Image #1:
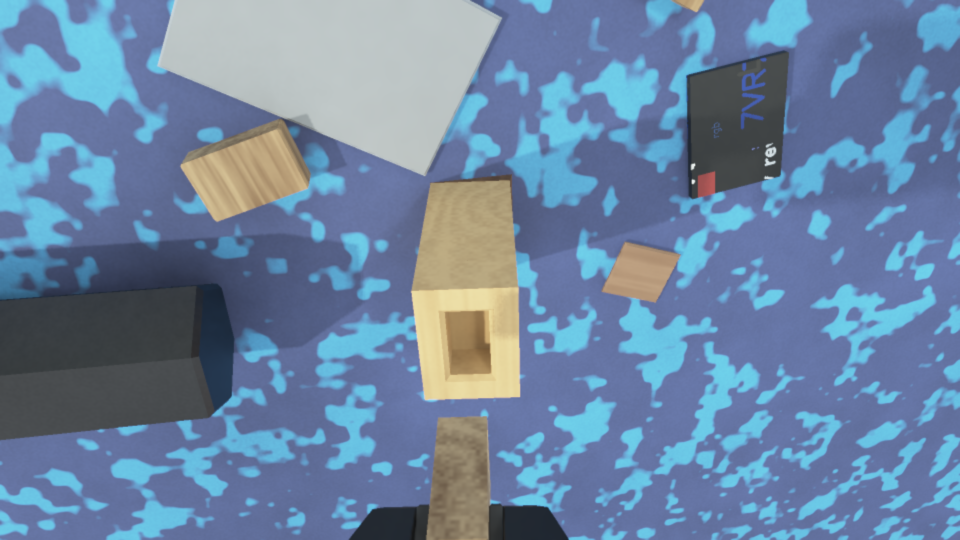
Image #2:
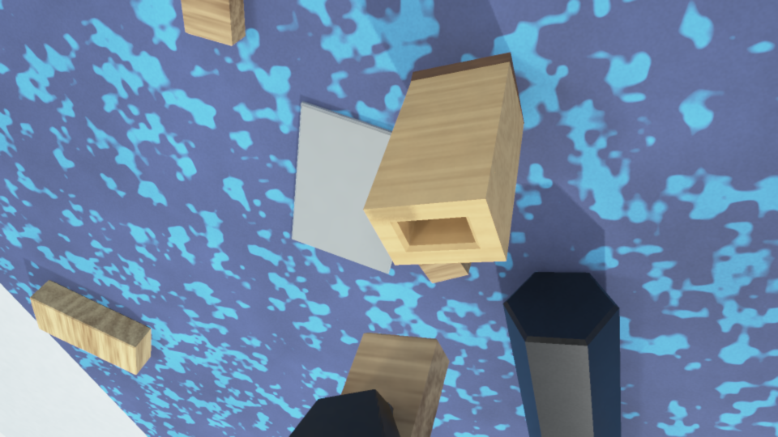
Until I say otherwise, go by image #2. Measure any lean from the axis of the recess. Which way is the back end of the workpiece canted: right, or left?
It's canted left.

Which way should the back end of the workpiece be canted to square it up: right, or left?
It should be canted right.

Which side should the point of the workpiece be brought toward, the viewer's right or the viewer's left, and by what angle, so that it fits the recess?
The viewer's left, 3°
